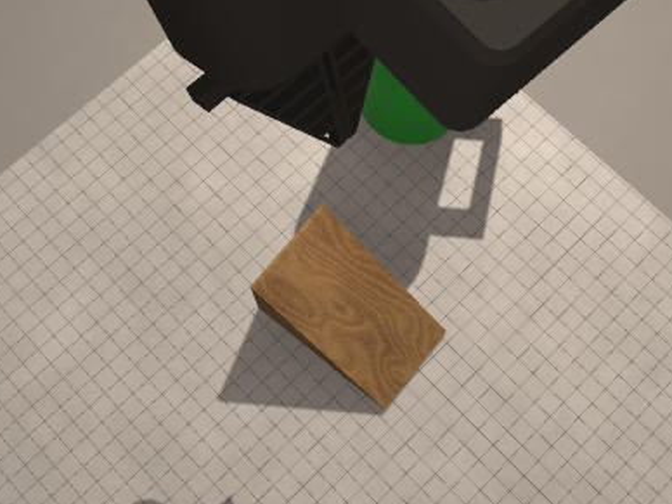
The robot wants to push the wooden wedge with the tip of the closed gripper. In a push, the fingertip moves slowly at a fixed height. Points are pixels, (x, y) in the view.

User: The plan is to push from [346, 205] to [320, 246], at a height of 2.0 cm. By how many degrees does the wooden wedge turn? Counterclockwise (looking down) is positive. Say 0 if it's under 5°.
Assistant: 18
